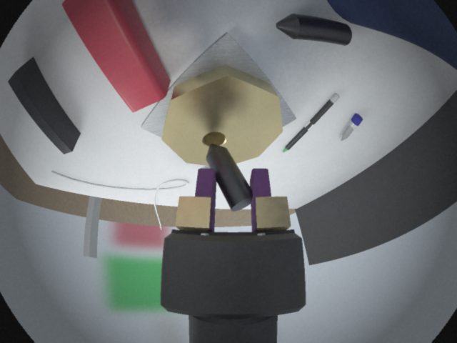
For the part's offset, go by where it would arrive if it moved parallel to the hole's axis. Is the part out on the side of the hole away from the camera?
No
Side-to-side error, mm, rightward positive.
-3 mm
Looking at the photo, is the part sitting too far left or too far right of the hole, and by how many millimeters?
Too far left, 3 mm
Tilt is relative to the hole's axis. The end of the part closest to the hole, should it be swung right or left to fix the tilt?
It should be swung right.
